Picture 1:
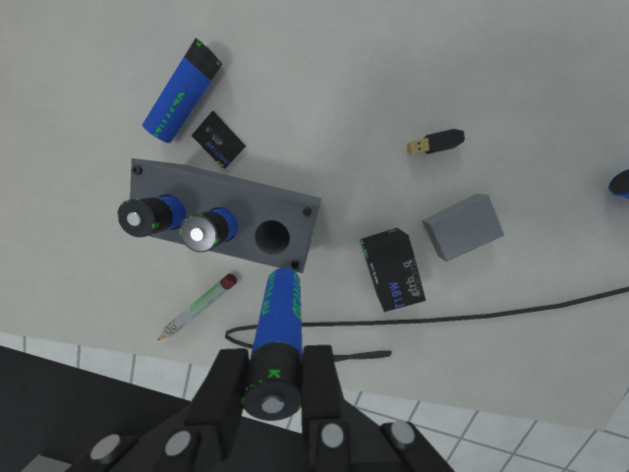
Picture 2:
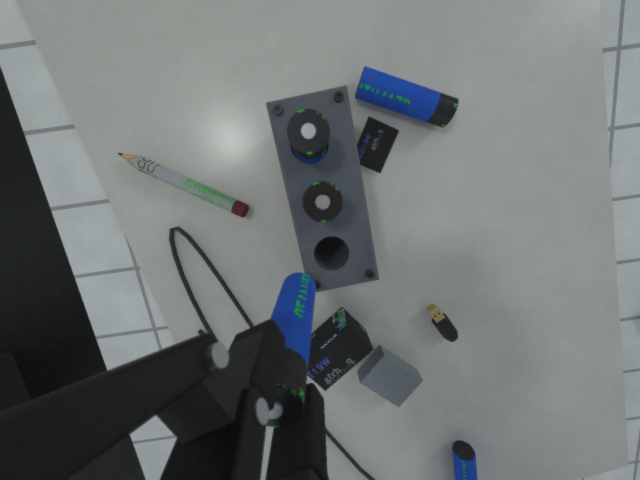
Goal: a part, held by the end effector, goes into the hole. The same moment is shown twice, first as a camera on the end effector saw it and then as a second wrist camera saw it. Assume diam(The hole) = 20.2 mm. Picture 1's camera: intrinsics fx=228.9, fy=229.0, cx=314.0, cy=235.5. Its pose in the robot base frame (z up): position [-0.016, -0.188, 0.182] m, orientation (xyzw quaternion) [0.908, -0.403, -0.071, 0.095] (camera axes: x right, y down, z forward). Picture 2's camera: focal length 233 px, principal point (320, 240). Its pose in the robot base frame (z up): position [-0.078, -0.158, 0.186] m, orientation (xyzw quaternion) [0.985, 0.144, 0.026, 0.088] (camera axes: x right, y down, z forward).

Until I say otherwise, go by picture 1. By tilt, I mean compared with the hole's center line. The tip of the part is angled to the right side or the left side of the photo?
It is angled to the left side.

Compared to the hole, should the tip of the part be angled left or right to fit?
Right.

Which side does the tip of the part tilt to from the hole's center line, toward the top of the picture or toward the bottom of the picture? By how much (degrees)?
7° up

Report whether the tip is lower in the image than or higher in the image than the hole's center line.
Lower

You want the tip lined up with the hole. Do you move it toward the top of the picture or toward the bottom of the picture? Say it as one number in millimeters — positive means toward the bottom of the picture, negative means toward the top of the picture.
-23.6

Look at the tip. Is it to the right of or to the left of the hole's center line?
Right

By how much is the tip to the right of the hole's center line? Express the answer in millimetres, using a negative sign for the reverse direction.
7.4

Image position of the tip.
(283, 282)

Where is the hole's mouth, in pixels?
(272, 237)

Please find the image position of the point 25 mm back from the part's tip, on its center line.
(281, 311)

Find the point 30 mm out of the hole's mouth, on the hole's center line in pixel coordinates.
(256, 253)

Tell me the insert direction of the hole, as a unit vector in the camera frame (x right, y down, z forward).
[0.05, -0.23, 0.97]

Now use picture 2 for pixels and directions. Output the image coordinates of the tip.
(299, 286)

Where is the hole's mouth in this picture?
(331, 253)

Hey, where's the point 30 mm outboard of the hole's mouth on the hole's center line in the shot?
(336, 269)

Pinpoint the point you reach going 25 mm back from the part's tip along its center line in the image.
(292, 316)

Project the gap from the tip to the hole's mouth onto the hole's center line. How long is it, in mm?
7.7 mm

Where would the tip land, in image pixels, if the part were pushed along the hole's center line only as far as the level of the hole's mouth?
(300, 281)

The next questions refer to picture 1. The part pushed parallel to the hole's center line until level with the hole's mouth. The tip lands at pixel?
(286, 276)

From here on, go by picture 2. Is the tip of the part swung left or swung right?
It's swung right.

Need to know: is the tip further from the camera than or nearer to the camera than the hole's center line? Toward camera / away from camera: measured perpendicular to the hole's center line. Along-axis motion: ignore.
Further

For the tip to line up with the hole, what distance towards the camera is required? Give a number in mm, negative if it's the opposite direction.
16.2
